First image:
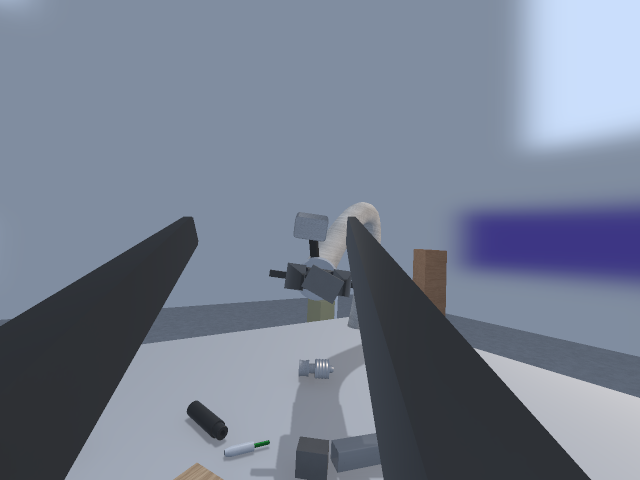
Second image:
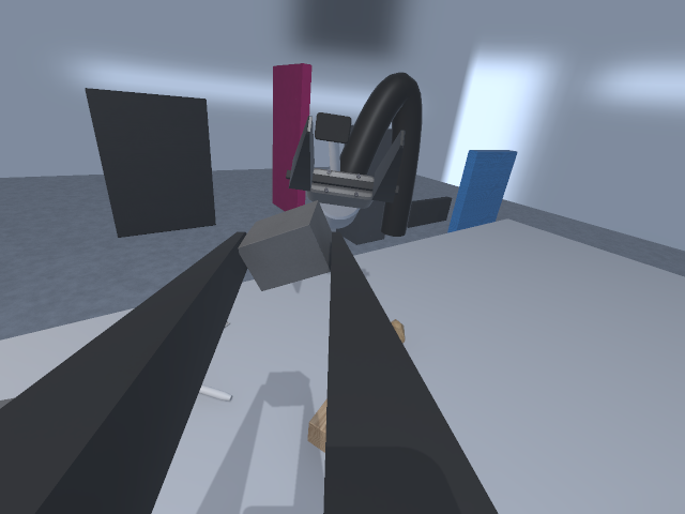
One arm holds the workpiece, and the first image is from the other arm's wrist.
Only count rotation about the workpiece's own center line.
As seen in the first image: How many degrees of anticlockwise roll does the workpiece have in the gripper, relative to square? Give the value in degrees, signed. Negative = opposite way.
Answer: -21.1
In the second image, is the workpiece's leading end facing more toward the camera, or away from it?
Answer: Away
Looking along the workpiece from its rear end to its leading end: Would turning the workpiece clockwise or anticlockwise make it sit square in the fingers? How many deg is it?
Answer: 21.1 degrees clockwise
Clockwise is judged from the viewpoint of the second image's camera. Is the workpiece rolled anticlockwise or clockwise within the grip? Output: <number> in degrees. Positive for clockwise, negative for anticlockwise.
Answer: -21.1
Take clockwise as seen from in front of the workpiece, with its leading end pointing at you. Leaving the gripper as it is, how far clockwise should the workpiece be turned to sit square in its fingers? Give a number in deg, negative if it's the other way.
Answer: -21.1
